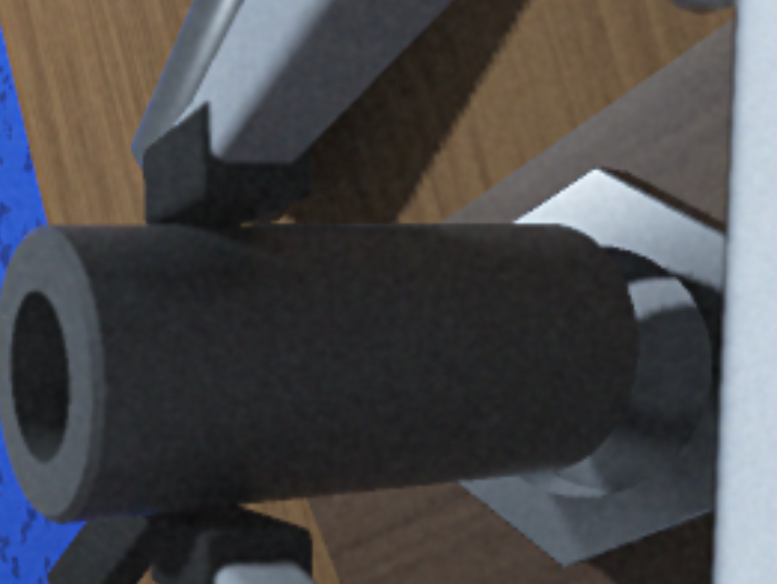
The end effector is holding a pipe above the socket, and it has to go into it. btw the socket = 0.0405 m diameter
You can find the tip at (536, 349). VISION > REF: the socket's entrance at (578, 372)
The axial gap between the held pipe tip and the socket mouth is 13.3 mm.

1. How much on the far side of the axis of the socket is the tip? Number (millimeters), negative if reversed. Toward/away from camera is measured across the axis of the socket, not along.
0
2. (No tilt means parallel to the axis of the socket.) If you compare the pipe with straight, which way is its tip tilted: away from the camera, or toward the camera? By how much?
Toward the camera, 19 degrees
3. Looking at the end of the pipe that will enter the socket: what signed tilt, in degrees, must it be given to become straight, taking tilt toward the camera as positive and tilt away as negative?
-19°
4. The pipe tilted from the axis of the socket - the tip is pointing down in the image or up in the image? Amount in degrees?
up, 1°
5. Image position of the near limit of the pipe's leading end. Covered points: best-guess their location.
(638, 345)
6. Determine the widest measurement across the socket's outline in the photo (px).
254 px
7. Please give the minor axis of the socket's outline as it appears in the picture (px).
242 px
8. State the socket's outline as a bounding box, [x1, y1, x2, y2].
[465, 245, 712, 496]
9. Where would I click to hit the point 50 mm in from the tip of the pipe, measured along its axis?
(255, 365)
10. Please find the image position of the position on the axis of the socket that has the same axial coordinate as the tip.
(537, 374)
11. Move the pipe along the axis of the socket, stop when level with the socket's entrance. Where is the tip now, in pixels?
(577, 348)
